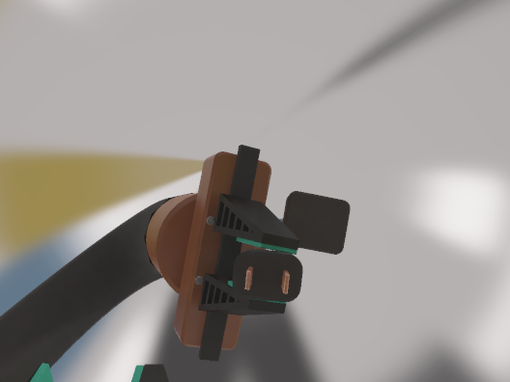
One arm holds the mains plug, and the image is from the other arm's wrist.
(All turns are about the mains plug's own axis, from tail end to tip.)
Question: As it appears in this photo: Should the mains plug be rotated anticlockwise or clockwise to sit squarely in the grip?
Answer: clockwise
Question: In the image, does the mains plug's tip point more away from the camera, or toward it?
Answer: toward
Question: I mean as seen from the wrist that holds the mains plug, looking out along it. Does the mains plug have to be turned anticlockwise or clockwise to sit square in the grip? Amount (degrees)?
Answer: anticlockwise, 6 degrees
